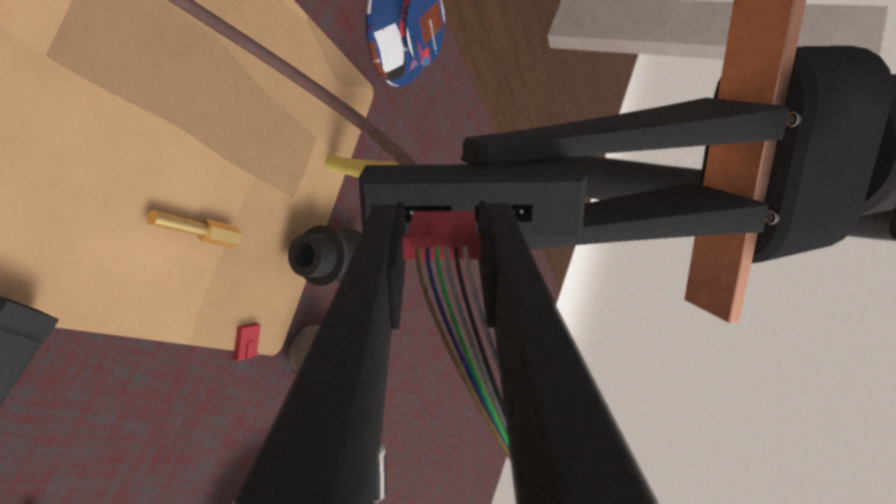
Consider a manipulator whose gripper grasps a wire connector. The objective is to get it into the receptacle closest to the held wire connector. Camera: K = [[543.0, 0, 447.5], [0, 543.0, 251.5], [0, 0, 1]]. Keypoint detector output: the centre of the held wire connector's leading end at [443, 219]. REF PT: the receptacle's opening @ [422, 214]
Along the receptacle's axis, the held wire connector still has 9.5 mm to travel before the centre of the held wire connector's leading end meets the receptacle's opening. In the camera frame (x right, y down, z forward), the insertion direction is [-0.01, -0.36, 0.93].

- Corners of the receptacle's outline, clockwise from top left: [393, 206], [451, 205], [451, 222], [394, 223]
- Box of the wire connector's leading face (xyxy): [413, 210, 474, 228]
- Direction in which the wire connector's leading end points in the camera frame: [0.02, -0.35, 0.94]
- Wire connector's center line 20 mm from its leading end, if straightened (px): [444, 248]
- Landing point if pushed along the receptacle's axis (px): [443, 208]
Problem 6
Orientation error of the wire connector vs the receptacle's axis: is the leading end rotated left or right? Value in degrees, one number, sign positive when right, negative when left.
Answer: 1
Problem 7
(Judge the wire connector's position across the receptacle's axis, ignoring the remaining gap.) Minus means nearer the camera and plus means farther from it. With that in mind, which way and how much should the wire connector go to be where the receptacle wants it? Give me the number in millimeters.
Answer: +2 mm
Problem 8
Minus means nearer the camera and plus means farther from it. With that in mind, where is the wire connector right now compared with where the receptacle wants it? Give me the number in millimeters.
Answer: -2 mm
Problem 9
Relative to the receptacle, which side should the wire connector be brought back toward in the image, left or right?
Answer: Left
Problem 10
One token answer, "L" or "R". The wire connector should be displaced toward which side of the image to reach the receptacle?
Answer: L
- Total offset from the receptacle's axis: 6 mm
